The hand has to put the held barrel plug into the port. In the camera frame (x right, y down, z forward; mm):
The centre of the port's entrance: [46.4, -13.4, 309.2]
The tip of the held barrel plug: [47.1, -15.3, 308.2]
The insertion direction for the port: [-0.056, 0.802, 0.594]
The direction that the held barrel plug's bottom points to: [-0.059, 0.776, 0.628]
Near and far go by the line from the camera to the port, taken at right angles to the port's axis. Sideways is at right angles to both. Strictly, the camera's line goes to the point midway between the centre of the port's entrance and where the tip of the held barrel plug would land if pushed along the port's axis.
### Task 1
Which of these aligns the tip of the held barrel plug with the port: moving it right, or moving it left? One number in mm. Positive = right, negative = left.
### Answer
-1

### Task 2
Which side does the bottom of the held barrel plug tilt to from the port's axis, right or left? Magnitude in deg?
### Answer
Left, 1°

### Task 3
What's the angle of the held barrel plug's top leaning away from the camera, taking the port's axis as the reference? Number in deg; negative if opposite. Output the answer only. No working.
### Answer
-2
